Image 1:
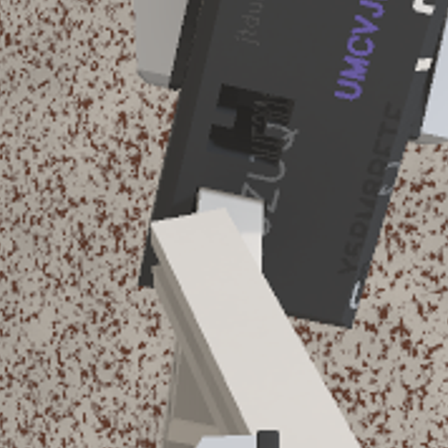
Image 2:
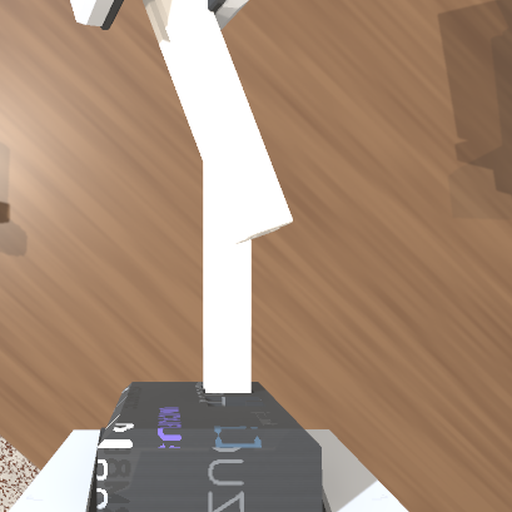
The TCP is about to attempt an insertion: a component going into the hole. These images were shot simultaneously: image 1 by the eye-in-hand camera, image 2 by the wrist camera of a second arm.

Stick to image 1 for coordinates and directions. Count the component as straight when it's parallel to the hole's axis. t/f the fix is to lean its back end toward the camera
true
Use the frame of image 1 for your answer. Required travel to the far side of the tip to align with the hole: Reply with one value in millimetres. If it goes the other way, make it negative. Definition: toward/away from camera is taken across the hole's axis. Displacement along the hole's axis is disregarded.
-2.1
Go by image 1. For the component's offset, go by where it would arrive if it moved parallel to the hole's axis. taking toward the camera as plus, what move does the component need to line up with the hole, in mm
+2.1 mm
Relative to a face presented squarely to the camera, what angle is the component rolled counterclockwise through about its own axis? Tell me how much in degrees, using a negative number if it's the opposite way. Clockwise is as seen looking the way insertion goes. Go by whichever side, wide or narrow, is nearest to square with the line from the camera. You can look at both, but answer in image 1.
-19.9
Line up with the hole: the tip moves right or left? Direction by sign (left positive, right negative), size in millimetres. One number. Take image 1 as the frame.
-5.5
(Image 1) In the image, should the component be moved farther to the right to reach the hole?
Yes
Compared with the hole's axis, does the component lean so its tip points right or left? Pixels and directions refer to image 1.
Left
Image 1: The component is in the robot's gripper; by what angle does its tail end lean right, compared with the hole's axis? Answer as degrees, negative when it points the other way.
+20.0
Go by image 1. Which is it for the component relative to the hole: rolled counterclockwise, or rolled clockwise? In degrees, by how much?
Counterclockwise, 14.8°
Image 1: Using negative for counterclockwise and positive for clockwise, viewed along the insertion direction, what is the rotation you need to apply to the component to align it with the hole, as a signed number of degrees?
+14.8°
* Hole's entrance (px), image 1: (250, 125)
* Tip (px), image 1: (188, 246)
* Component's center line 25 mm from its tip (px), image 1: (267, 401)
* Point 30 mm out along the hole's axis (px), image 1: (243, 246)
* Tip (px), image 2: (263, 233)
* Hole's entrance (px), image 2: (233, 401)
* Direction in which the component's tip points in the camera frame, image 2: [0.35, 0.94, -0.06]
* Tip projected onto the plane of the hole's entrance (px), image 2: (264, 398)
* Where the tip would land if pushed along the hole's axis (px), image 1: (202, 137)
